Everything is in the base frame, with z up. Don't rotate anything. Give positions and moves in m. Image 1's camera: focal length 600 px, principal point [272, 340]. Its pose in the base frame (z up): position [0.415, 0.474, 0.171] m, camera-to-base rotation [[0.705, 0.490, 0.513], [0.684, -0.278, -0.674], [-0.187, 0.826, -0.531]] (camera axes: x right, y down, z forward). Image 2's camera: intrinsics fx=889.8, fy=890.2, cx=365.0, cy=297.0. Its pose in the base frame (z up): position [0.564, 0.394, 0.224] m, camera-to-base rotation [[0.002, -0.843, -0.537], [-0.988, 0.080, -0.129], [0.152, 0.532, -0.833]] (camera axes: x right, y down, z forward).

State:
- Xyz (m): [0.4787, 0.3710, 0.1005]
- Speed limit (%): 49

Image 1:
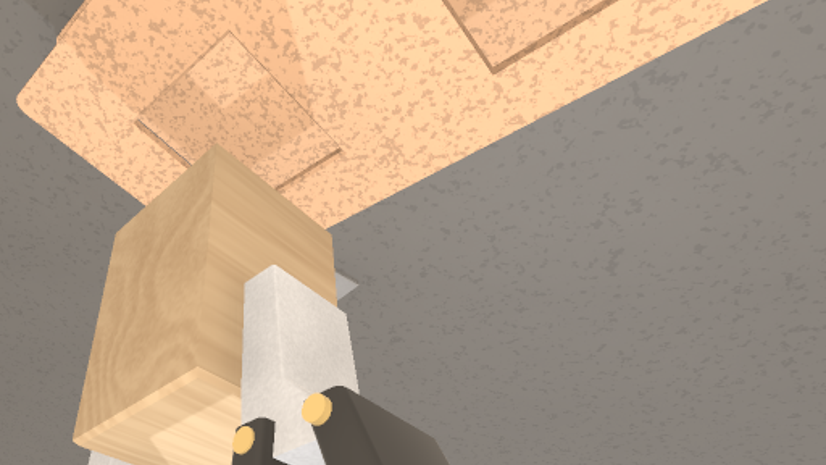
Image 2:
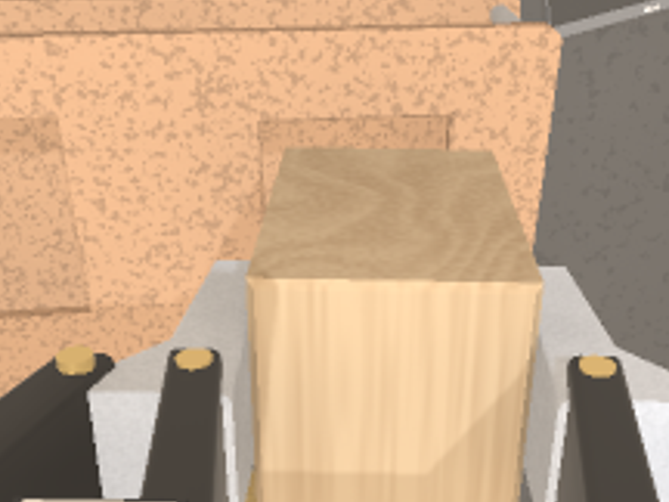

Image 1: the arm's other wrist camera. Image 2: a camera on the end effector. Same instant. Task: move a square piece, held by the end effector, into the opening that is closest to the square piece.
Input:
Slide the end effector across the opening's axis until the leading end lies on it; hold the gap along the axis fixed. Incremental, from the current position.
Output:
[-0.0067, 0.0020, 0.0000]
